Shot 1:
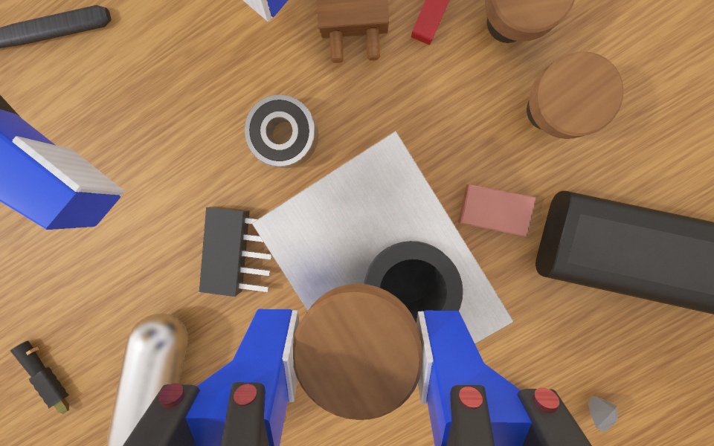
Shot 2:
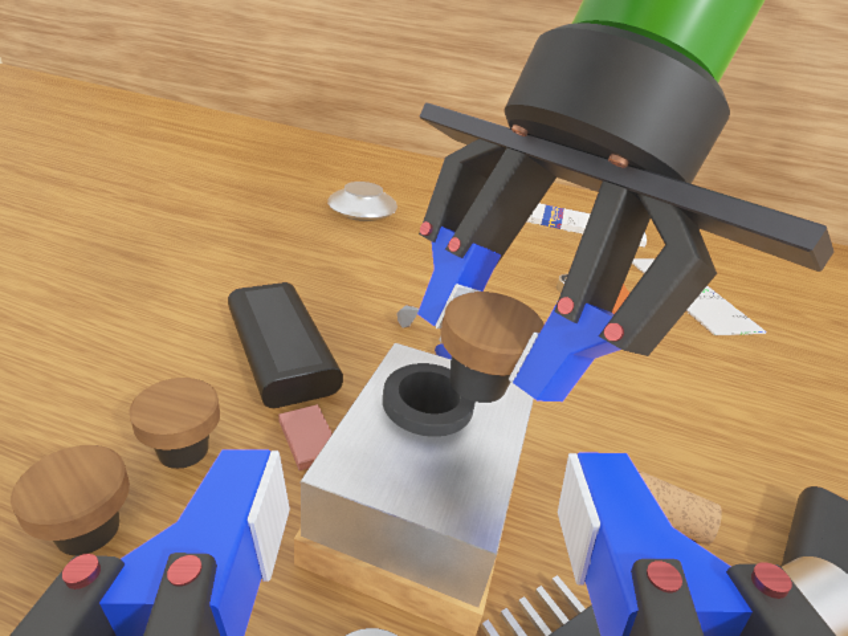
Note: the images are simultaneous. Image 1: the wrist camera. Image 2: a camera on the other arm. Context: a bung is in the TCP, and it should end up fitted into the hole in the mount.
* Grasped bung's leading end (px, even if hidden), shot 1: [364, 320]
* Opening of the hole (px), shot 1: [413, 292]
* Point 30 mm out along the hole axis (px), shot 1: [424, 322]
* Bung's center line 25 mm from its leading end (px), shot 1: [356, 354]
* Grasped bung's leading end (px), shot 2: [477, 382]
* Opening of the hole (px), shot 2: [429, 391]
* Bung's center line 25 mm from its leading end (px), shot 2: [494, 324]
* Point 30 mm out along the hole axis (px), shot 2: [441, 325]
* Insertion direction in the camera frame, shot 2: [-0.11, 0.83, 0.55]
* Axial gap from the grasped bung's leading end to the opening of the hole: 1.48 cm
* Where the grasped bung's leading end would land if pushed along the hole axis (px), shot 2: [470, 413]
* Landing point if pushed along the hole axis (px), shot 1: [365, 305]
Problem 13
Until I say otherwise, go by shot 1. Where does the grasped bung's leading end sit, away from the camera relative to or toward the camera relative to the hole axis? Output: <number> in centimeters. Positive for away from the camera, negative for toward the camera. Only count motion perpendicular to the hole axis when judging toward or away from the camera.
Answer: 0.26
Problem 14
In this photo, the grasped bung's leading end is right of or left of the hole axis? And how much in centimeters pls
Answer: Left, 1.74 cm
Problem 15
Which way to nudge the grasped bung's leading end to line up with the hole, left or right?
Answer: Right
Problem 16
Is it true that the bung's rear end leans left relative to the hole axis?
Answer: Yes
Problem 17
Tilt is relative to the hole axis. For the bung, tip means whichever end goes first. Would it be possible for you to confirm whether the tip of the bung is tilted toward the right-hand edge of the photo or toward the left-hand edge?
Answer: It is tilted toward the right-hand edge.
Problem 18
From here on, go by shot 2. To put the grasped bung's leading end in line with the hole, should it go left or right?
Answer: Left
